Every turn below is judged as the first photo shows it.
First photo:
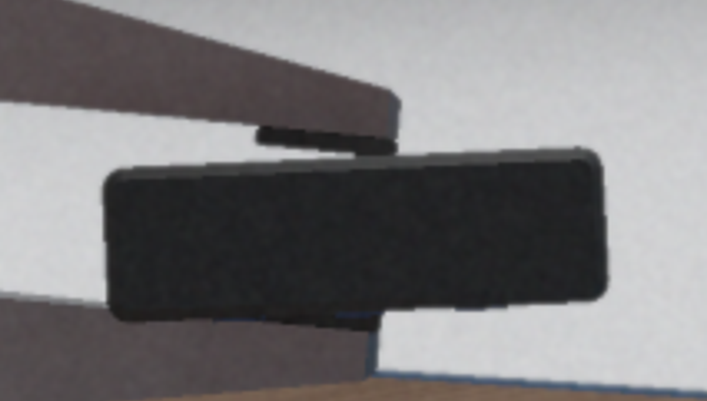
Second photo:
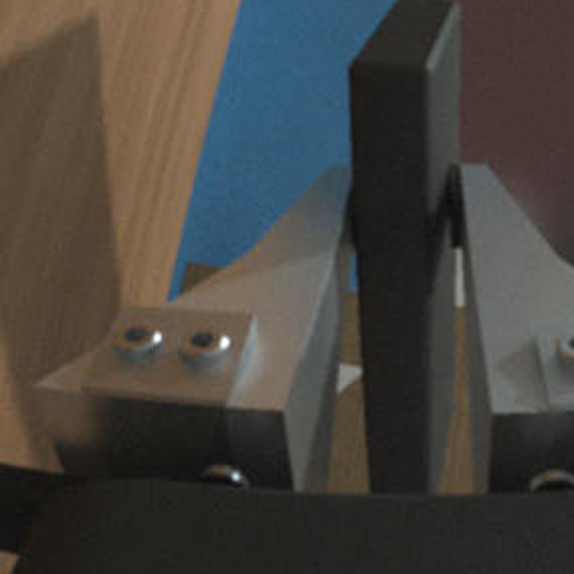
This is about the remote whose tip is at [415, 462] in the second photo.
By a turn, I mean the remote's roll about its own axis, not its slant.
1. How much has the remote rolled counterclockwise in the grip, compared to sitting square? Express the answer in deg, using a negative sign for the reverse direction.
8.0

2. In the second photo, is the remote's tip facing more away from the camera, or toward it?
Away
